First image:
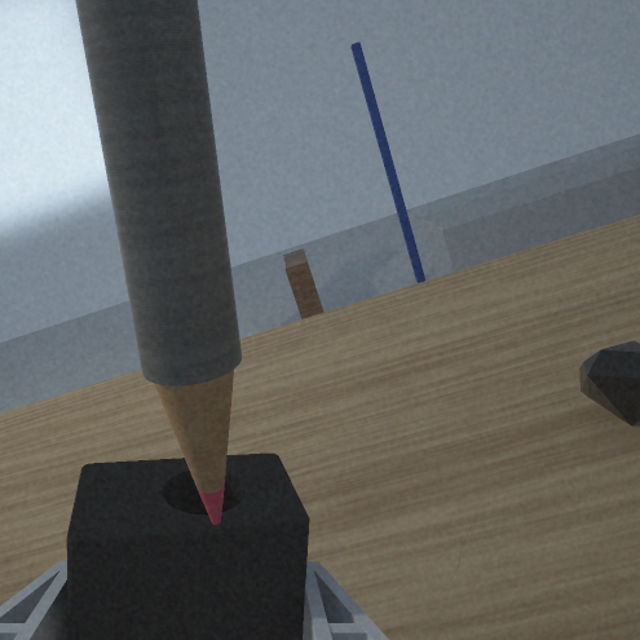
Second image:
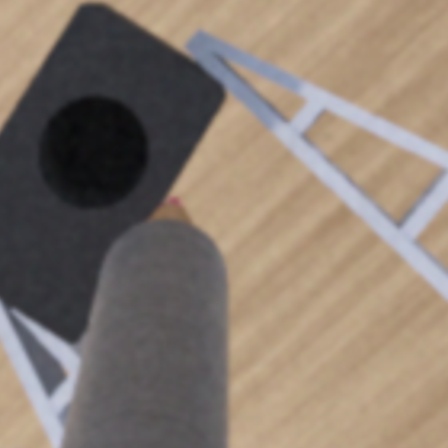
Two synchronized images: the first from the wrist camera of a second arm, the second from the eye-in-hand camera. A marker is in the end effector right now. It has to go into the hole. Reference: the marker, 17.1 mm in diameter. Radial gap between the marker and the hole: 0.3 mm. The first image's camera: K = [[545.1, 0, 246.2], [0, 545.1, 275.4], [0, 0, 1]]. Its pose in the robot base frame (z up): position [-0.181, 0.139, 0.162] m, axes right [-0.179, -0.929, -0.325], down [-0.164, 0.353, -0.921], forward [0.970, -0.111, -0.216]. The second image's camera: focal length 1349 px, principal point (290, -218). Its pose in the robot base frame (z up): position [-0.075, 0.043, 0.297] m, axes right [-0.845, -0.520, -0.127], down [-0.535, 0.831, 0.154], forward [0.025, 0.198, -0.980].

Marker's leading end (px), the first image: (216, 521)
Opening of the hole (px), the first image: (204, 490)
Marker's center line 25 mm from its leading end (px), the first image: (198, 400)
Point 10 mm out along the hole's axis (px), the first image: (205, 446)
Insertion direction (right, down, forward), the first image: [-0.03, 0.99, 0.16]
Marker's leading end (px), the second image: (173, 201)
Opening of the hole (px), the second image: (93, 152)
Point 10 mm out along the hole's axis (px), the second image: (88, 159)
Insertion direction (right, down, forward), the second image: [-0.07, 0.16, 0.98]
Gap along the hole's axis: 2.4 mm
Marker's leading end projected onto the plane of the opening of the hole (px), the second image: (174, 199)
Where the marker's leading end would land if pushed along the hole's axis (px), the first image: (216, 533)
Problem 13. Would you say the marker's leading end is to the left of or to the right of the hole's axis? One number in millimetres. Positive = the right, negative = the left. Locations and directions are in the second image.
13.0
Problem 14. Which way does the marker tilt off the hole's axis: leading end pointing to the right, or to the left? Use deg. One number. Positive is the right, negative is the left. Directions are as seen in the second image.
1
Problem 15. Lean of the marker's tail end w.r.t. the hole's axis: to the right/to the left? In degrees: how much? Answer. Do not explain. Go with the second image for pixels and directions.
Left, 1 deg
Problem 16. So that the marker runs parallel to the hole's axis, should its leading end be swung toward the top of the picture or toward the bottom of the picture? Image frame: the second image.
Down
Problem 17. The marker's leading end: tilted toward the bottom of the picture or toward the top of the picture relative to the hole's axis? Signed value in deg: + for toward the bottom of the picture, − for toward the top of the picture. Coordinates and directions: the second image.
-10
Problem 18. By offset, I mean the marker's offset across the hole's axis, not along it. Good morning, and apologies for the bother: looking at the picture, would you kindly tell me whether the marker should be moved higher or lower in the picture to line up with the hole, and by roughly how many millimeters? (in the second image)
Higher, by 7.4 mm
